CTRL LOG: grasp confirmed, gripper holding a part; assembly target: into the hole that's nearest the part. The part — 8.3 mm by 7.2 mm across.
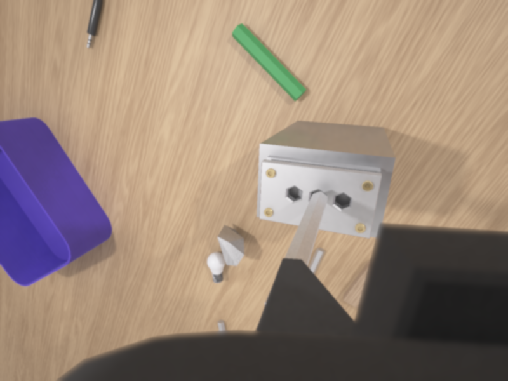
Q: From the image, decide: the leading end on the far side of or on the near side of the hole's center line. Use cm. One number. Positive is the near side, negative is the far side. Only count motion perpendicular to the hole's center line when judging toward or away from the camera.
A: 0.3

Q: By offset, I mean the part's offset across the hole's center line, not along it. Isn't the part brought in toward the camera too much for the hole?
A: Yes
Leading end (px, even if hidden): [319, 198]
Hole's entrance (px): [317, 198]
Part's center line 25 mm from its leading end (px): [311, 220]
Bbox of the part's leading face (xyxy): [312, 192, 326, 205]
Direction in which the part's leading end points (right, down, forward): [0.32, -0.34, 0.88]
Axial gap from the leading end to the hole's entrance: 0.8 cm
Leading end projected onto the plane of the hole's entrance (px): [321, 193]
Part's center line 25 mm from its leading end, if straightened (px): [311, 219]
